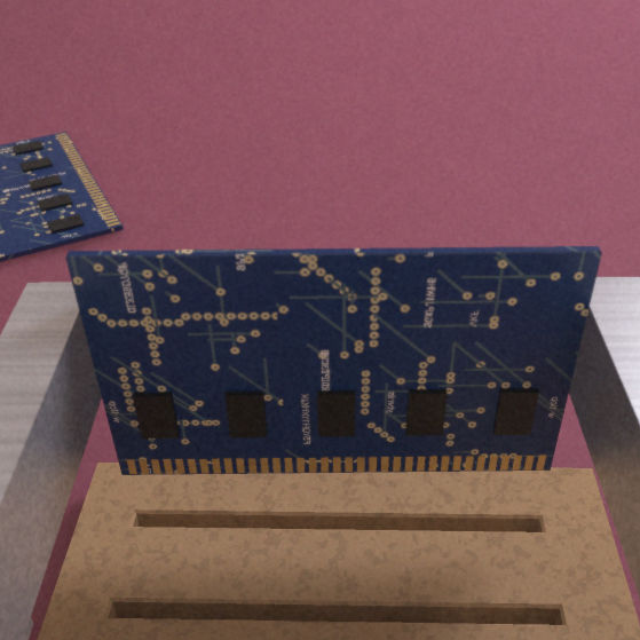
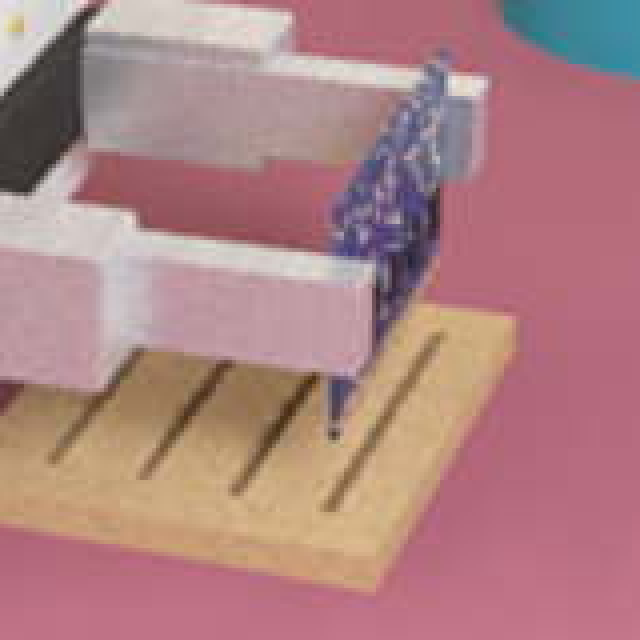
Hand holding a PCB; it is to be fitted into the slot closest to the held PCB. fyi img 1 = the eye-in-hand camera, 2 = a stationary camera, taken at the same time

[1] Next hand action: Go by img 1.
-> It's lined up and straight, so slide it straight in.
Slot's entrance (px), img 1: x=336, y=521
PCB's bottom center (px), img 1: x=336, y=469
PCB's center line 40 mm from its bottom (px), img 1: x=334, y=276
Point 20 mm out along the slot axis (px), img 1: x=336, y=444
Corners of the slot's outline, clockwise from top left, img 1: x=137, y=511, x=538, y=517, x=541, y=530, x=134, y=525
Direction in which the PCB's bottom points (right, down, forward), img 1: [0.00, 0.79, 0.61]
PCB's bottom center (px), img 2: x=386, y=349
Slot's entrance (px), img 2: x=385, y=415
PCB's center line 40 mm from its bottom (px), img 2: x=393, y=145
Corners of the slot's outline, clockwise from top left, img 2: x=431, y=329, x=445, y=331, x=333, y=511, x=318, y=508
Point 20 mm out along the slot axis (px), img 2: x=388, y=319
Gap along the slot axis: 14 mm
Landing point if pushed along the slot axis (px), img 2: x=384, y=415
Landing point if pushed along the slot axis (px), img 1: x=336, y=521
